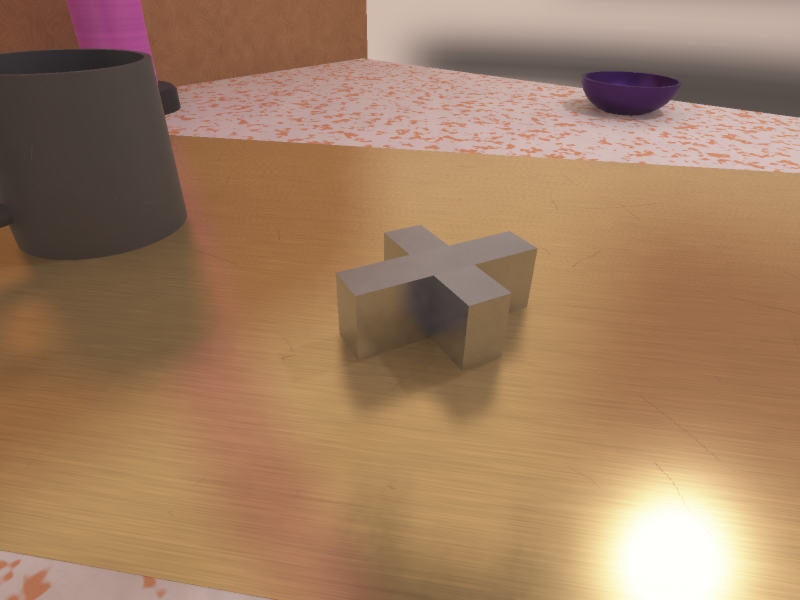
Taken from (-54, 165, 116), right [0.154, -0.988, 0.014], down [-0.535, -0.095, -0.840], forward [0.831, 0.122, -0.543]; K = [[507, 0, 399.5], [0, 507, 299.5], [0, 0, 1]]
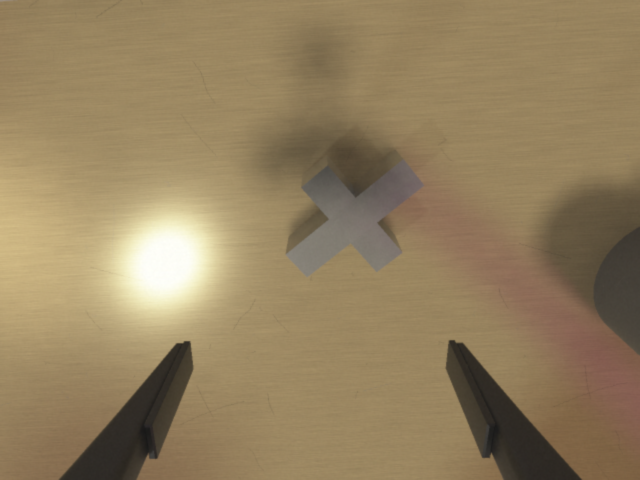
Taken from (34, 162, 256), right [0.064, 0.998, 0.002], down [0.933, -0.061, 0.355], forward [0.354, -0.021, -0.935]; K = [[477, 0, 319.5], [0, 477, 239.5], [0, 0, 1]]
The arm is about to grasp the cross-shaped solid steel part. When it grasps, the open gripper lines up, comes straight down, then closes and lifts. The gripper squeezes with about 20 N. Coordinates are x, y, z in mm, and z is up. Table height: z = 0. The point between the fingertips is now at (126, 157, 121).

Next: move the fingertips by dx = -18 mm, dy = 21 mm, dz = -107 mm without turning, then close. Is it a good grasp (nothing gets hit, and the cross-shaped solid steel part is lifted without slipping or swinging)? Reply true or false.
true

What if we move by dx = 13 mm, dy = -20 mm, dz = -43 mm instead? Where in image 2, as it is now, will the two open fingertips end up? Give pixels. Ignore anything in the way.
(175, 324) and (372, 323)

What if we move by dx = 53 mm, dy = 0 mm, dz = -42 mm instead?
(233, 398) and (420, 398)

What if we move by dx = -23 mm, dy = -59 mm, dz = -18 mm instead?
(29, 280) and (268, 280)

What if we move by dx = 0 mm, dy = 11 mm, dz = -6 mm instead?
(227, 343) and (473, 342)

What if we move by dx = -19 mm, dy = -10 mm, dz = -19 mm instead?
(169, 281) and (407, 281)

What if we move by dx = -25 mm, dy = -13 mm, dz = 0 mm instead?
(137, 290) and (406, 289)

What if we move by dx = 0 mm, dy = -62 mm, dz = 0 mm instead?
(10, 364) and (262, 364)
